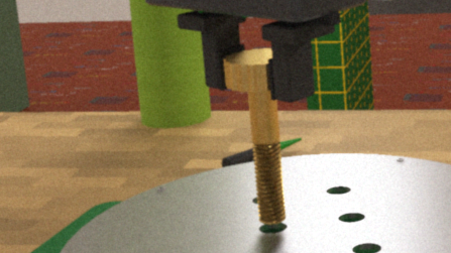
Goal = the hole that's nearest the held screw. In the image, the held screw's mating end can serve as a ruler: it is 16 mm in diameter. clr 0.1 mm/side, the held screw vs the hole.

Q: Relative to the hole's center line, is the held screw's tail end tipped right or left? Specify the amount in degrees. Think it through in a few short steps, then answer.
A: Lower end at (272, 219)
50 mm back along its center line: (265, 134)
If it were straight, that would be at (265, 134)
The difference has a component of 0.2 px left
At about 1.82 px/mm, that's 0.2 / 1.82 = 0.1 mm
Its tail end leans asin(0.1 / 50) = 0° that way
Final answer: 0°
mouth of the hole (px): (273, 227)
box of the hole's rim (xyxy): [258, 222, 287, 233]
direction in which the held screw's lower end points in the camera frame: [0.06, 0.98, 0.20]
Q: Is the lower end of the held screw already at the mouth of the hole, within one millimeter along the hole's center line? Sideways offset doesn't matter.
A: no
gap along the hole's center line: 5.0 mm
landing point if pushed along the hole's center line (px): (273, 227)
